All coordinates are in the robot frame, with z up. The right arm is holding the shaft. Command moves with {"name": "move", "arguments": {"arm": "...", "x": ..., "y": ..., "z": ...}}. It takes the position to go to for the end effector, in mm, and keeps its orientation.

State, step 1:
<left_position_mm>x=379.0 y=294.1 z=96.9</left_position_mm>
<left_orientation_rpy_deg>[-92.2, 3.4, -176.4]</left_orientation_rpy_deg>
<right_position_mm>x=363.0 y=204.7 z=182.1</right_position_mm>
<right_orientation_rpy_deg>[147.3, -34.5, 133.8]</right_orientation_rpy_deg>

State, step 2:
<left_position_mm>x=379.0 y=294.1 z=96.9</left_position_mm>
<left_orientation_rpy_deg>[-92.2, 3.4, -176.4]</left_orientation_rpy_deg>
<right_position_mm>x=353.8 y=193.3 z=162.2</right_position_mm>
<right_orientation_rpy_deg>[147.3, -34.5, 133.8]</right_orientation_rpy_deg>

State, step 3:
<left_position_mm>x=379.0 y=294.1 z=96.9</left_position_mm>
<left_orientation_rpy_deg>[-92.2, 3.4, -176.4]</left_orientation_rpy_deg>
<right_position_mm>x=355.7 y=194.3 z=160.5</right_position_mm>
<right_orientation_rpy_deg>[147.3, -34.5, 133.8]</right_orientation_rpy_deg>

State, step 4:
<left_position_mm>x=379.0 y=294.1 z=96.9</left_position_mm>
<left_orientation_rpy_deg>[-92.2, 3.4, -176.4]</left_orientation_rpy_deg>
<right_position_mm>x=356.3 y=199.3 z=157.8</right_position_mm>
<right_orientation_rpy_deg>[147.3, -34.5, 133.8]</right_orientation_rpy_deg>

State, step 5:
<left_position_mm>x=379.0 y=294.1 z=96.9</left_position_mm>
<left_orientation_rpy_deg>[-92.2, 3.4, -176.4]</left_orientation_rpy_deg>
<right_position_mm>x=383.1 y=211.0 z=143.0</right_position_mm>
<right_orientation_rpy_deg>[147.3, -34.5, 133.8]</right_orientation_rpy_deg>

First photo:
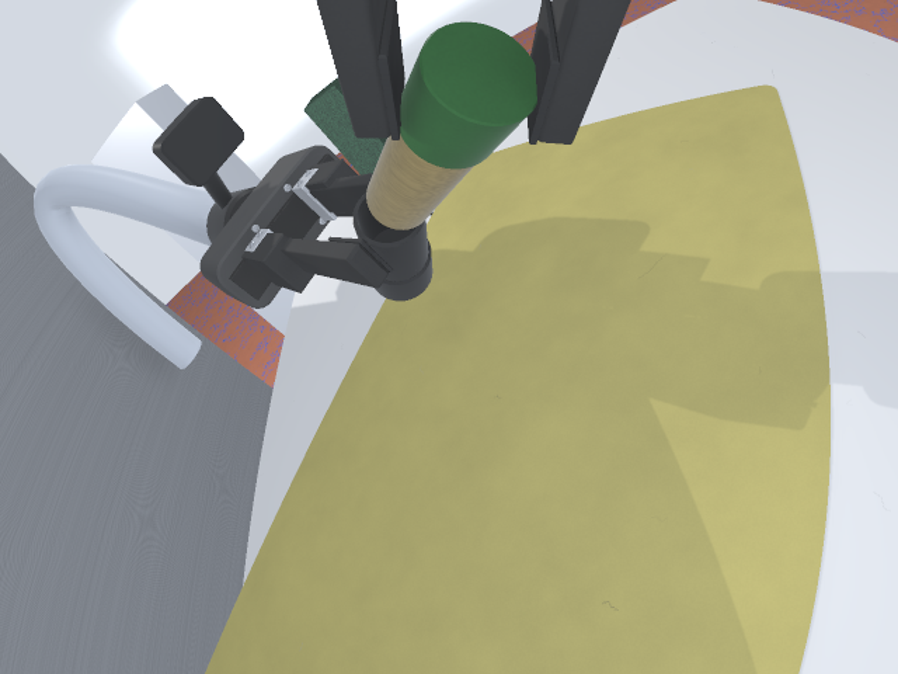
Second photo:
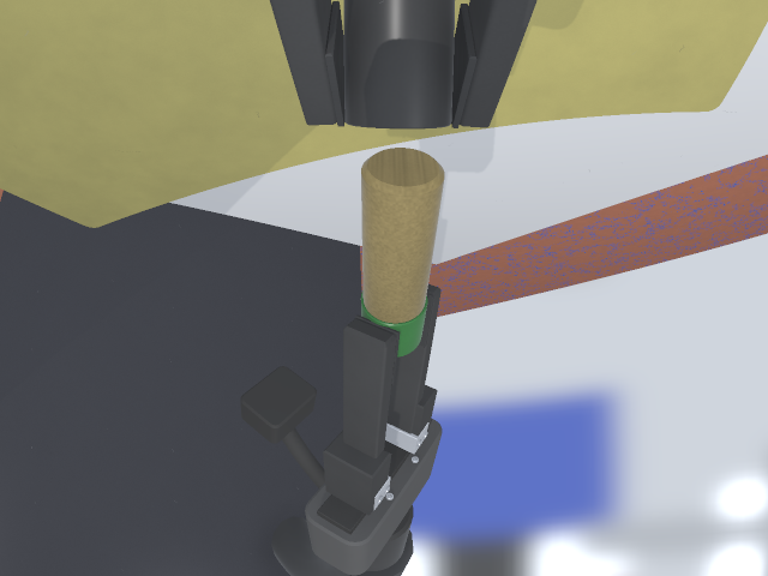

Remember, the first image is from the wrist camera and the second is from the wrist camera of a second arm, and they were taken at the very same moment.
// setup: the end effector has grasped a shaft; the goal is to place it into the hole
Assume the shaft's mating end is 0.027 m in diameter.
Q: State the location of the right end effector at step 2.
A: x=353.8 y=193.3 z=162.2
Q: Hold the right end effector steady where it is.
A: {"name": "move", "arguments": {"arm": "right", "x": 383.1, "y": 211.0, "z": 143.0}}
